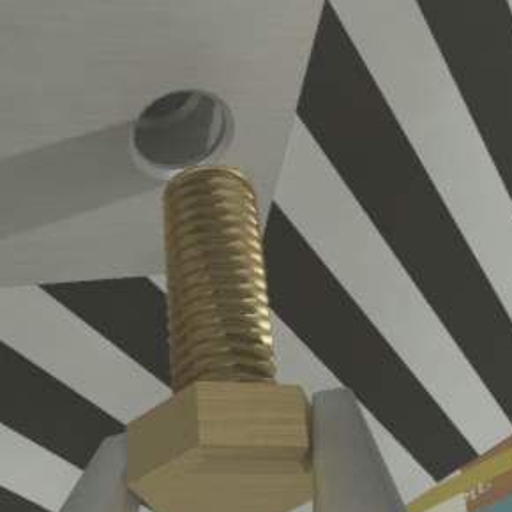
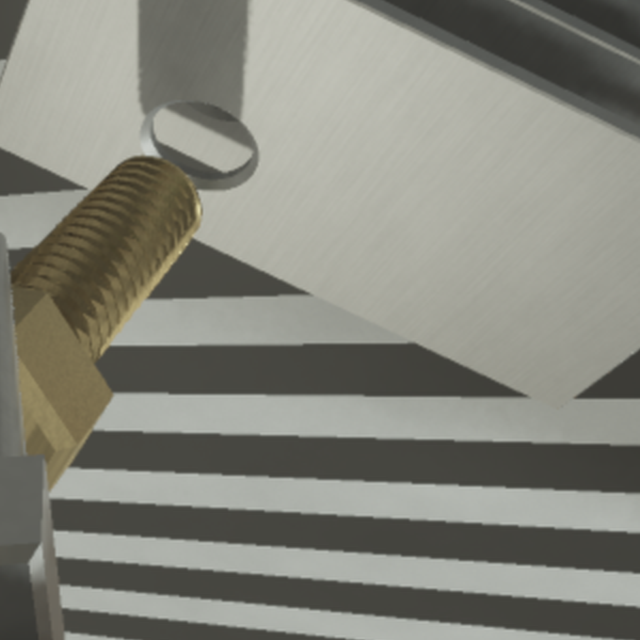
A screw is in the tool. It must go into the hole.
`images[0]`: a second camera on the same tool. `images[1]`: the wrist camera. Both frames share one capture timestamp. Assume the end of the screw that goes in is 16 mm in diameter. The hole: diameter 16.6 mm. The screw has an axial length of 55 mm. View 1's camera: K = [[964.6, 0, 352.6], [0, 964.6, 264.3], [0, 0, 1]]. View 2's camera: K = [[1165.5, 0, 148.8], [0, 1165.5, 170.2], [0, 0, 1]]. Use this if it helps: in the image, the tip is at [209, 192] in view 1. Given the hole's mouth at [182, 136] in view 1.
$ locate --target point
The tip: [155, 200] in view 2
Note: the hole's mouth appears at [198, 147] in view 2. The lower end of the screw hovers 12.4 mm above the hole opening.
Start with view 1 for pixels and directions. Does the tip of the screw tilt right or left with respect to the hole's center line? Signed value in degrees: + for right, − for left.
16.8
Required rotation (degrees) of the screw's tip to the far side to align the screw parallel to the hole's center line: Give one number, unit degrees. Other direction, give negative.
5.4
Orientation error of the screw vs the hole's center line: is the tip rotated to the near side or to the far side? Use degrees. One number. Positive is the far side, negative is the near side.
-5.4
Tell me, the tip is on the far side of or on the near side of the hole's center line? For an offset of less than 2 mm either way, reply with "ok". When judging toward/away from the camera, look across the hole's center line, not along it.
far side
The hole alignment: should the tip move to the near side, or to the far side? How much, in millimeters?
near side, 3.5 mm
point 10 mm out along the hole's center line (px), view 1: [199, 169]
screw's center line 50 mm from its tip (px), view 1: [231, 464]
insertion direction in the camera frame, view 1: [-0.40, -0.65, 0.65]
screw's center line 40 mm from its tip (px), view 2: [22, 351]
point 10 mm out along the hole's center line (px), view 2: [181, 192]
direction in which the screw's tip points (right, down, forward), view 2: [0.41, -0.44, 0.80]
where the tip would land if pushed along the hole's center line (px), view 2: [177, 144]
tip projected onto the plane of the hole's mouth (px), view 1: [188, 150]
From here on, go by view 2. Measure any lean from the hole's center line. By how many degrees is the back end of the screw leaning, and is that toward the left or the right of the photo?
11.7°, toward the left.
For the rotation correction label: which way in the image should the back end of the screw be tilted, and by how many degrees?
Right, 11.7°
